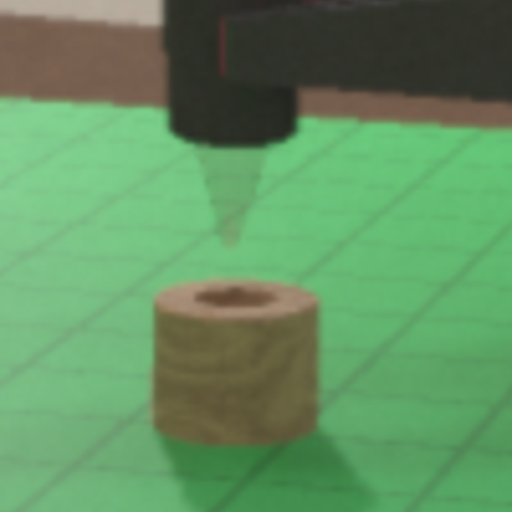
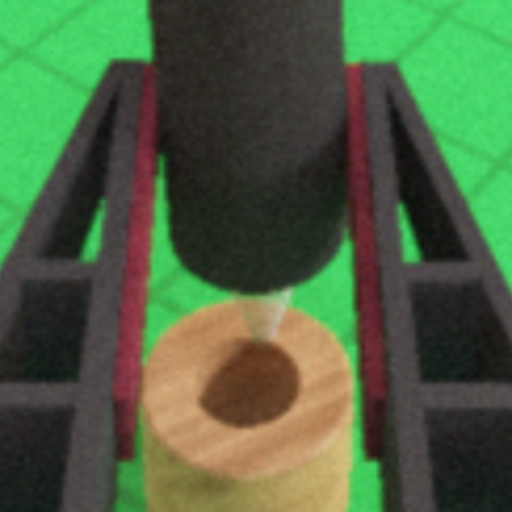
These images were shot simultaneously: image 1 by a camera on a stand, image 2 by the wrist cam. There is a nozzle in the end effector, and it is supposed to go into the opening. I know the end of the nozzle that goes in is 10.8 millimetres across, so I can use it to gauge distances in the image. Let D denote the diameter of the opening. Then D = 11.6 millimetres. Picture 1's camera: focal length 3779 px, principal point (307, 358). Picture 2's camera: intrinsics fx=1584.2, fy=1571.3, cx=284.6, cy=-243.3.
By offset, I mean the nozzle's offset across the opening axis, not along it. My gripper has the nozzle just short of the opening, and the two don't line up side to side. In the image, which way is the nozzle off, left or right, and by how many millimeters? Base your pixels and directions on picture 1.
Left, 1 mm
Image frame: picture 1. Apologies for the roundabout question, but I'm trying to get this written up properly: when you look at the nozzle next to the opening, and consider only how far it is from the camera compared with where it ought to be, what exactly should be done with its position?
Move it closer to the camera
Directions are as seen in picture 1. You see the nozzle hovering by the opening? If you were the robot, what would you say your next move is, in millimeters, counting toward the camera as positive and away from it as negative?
+2 mm
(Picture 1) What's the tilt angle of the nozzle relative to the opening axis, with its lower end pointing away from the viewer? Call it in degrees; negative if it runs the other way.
2
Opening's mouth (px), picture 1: (236, 297)
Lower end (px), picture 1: (230, 245)
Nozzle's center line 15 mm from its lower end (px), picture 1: (232, 136)
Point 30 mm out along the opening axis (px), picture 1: (237, 77)
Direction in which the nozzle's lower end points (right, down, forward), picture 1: [-0.03, 0.96, 0.28]
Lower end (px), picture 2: (263, 335)
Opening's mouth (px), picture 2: (246, 381)
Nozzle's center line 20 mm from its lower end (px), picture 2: (256, 196)
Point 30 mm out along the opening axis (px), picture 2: (245, 174)
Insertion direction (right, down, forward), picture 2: [-0.01, 0.87, 0.50]
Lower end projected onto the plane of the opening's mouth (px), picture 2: (263, 379)
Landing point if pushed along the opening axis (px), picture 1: (229, 295)
